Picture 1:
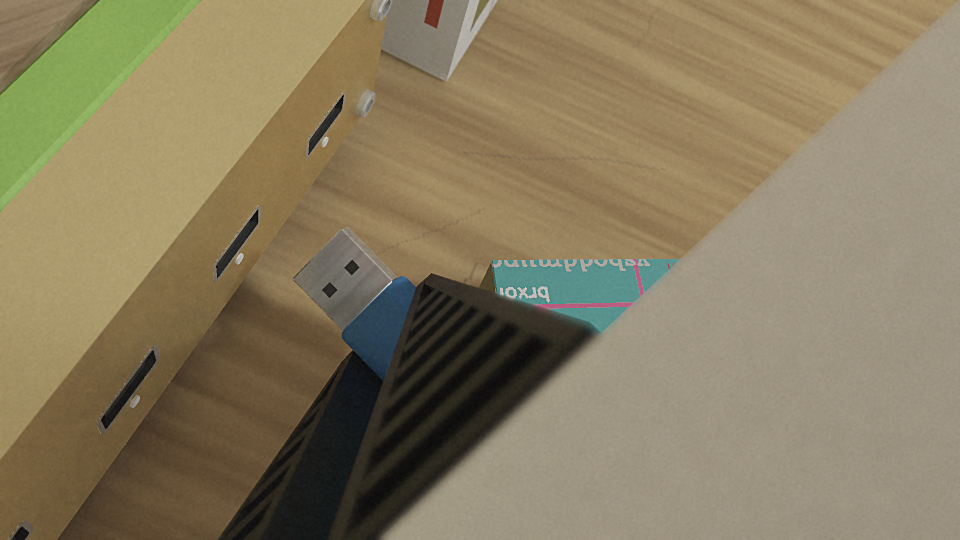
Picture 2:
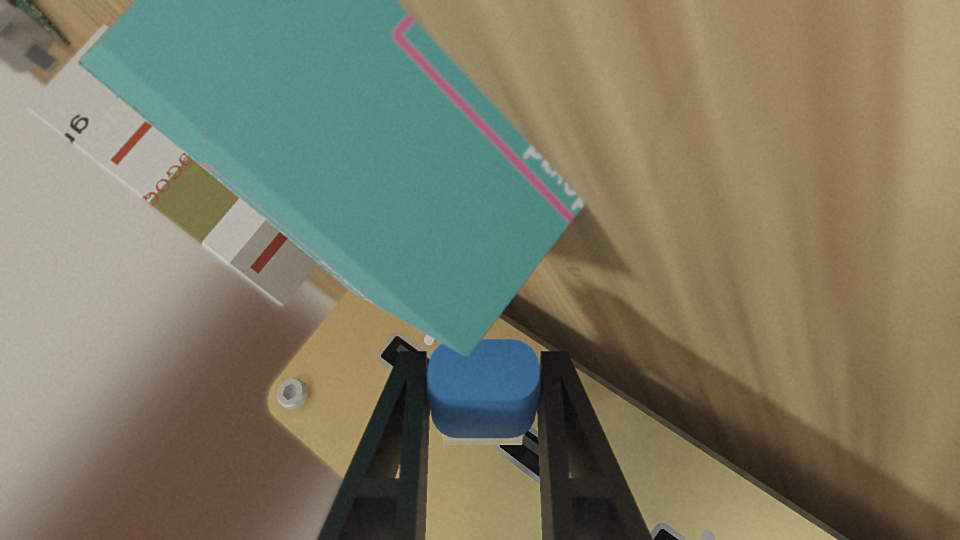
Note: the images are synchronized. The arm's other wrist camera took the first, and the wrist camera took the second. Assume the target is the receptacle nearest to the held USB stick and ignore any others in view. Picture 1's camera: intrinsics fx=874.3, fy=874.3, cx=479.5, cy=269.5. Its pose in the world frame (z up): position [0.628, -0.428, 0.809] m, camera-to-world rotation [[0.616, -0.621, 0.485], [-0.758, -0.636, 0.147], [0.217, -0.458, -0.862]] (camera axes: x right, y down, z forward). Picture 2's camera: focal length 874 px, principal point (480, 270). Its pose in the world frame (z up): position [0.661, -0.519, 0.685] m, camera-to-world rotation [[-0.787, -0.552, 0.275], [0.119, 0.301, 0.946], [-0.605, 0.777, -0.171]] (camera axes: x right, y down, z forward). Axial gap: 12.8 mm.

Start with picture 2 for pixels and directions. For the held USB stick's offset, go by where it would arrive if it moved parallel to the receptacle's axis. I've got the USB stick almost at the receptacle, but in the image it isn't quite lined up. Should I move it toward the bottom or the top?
bottom
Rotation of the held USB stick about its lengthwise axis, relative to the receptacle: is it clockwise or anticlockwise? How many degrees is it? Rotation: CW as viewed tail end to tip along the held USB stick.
39° anticlockwise
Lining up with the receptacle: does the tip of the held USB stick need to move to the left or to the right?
right
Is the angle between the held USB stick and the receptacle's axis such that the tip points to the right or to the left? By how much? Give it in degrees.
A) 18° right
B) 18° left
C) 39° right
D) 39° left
B
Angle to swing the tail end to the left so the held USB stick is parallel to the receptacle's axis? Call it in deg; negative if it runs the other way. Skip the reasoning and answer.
+18
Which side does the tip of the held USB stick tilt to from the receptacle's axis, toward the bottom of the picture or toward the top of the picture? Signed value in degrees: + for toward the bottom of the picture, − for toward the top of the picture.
-2
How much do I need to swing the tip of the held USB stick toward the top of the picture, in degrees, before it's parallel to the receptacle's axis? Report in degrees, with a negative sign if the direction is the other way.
-2
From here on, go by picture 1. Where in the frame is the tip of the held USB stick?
(320, 252)
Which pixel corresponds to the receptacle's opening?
(237, 243)
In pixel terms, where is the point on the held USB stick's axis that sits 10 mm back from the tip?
(362, 296)
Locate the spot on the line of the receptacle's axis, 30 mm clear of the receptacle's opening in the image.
(398, 328)
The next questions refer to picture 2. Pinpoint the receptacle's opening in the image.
(535, 454)
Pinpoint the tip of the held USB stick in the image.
(483, 430)
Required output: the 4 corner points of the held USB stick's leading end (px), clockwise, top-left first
(444, 416), (522, 416), (522, 445), (443, 445)
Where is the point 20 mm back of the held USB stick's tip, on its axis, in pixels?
(483, 393)
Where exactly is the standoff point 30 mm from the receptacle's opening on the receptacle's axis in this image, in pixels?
(478, 399)
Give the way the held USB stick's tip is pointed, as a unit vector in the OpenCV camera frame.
[0.00, 0.42, 0.91]
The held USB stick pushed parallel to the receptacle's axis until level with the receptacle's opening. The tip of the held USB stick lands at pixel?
(506, 451)
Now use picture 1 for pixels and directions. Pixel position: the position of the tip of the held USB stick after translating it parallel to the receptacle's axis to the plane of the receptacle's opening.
(252, 216)
